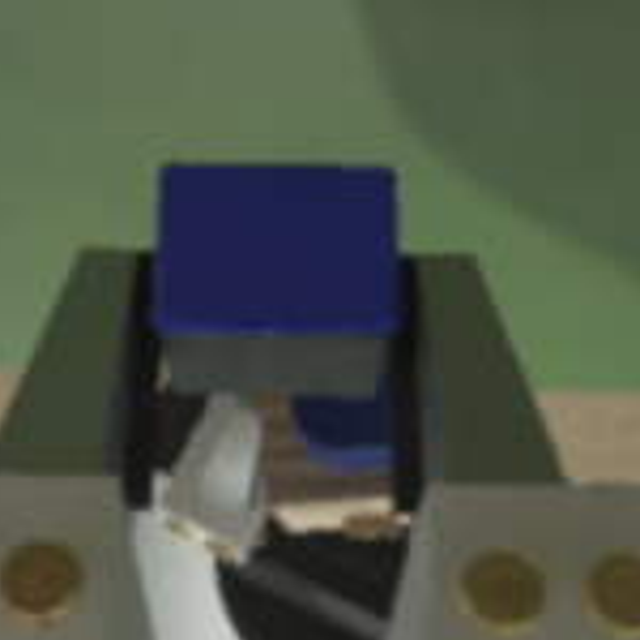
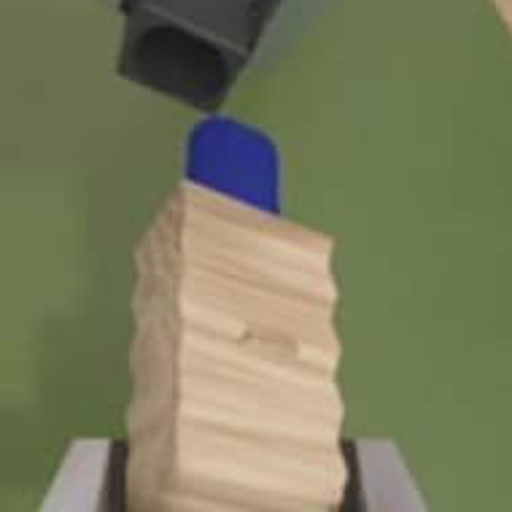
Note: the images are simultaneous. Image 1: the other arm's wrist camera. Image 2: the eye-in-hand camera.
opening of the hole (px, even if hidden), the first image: [275, 323]
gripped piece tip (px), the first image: [360, 403]
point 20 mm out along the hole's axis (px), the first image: [274, 372]
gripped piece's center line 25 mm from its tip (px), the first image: [363, 435]
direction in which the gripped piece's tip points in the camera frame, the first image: [-0.11, -0.22, -0.97]
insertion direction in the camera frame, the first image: [-0.02, -0.27, -0.96]
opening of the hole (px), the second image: [180, 64]
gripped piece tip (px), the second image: [232, 146]
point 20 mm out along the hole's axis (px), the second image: [171, 140]
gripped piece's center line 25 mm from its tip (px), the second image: [232, 265]
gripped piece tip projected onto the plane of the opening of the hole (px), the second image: [238, 71]
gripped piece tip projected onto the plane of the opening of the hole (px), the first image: [373, 359]

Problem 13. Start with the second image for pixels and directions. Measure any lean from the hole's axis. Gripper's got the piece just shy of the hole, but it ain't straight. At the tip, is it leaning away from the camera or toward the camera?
Toward

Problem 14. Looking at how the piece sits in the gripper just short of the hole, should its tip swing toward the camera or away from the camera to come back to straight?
Its tip should swing 4° away from the camera.

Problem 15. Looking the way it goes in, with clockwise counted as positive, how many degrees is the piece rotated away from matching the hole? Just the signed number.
+5

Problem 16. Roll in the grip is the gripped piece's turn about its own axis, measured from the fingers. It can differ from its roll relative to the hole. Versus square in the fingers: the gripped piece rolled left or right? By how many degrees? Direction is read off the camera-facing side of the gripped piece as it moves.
30 degrees right

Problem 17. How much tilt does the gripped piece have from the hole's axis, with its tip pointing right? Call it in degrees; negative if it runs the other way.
-4

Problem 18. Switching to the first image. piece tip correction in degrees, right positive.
4
